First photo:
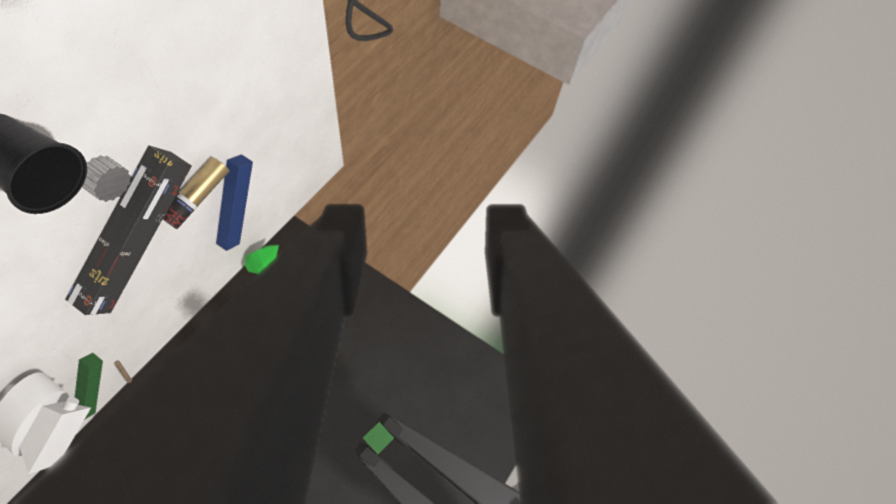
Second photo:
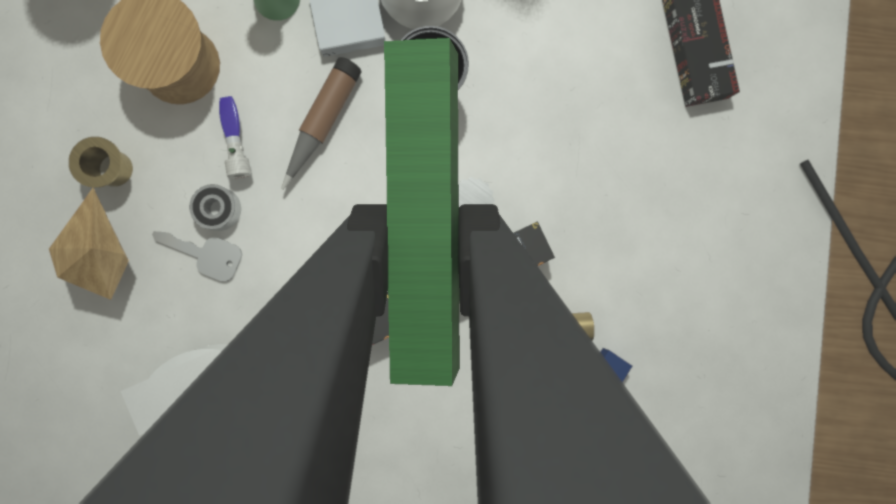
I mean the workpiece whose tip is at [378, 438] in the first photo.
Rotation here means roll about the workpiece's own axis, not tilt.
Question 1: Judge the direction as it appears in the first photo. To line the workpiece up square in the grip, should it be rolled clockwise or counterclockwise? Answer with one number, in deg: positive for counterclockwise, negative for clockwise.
8
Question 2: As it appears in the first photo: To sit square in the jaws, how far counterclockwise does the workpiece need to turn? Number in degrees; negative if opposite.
8
